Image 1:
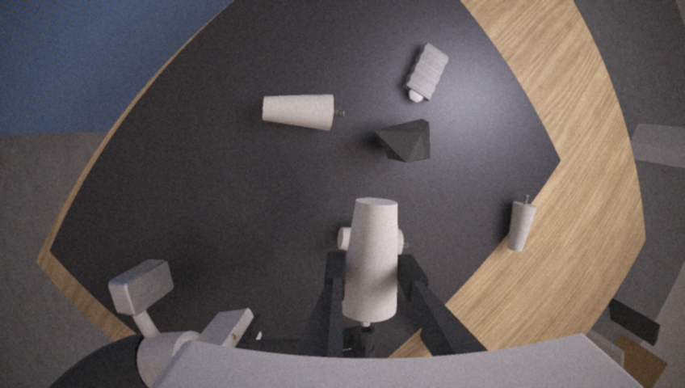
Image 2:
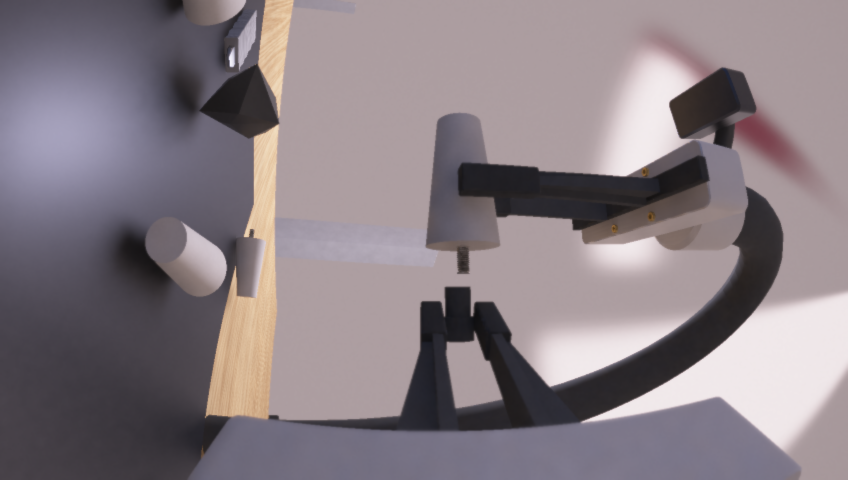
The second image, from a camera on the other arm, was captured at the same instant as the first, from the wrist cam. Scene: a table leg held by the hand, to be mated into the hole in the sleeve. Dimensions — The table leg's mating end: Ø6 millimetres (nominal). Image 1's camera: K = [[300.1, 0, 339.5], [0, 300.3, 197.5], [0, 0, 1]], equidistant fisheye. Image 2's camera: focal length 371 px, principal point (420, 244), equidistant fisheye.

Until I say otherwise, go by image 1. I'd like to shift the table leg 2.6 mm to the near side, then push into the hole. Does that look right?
No. That move goes the wrong way. Move the table leg 2.6 mm to the far side. Then push it straight in.
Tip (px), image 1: (365, 324)
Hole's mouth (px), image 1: (365, 329)
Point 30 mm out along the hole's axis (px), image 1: (369, 285)
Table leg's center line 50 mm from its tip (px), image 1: (373, 244)
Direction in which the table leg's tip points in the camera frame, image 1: [-0.06, 0.99, 0.16]
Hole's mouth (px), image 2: (457, 286)
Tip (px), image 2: (463, 273)
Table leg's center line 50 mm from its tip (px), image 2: (460, 166)
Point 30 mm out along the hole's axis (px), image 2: (456, 220)
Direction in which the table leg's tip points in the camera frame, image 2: [0.01, 0.99, -0.15]
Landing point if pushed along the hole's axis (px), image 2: (463, 286)
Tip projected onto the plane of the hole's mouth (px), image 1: (364, 331)
